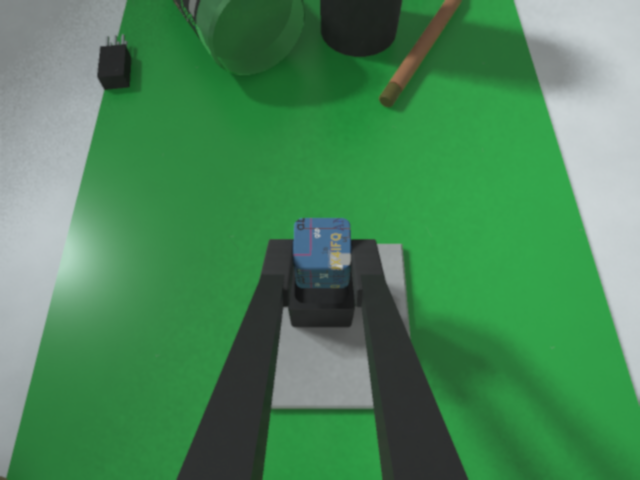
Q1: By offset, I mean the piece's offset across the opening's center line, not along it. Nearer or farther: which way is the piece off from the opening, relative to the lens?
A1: Farther

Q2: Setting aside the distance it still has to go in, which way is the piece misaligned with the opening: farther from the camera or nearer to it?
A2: Farther
